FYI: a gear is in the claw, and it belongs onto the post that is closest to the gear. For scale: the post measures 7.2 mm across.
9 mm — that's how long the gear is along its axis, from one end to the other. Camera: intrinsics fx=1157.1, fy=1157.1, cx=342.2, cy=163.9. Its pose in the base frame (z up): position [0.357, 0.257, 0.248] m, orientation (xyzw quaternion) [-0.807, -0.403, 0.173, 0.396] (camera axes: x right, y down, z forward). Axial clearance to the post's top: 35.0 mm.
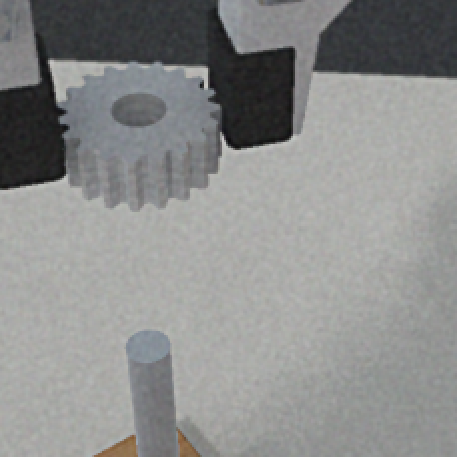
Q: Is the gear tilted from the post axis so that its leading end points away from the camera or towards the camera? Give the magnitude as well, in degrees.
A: 2 degrees away
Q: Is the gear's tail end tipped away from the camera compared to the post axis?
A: No
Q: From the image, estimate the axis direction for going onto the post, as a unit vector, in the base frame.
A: [0.00, 0.00, -1.00]
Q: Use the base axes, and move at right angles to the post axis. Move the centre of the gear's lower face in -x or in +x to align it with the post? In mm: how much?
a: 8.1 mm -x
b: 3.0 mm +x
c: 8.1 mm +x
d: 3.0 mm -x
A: b
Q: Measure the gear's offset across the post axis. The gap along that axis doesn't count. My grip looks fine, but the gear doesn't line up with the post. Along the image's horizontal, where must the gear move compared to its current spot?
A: To the left of it.
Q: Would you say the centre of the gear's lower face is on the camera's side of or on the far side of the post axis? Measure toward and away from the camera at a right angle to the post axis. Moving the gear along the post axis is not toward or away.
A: Far side
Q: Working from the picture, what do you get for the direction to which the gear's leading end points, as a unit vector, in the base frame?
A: [-0.04, 0.01, -1.00]
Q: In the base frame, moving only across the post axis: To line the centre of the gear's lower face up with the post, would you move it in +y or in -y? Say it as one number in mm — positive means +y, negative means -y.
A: -3.5
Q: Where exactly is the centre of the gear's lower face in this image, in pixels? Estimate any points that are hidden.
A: (142, 157)
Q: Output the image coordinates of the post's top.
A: (148, 345)
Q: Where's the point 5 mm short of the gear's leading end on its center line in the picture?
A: (140, 131)
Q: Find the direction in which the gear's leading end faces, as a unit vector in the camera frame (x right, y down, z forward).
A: [-0.05, 0.75, 0.65]
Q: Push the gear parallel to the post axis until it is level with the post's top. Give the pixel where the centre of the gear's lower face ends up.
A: (157, 325)
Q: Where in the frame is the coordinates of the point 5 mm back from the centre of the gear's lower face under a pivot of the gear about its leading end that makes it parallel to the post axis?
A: (140, 130)
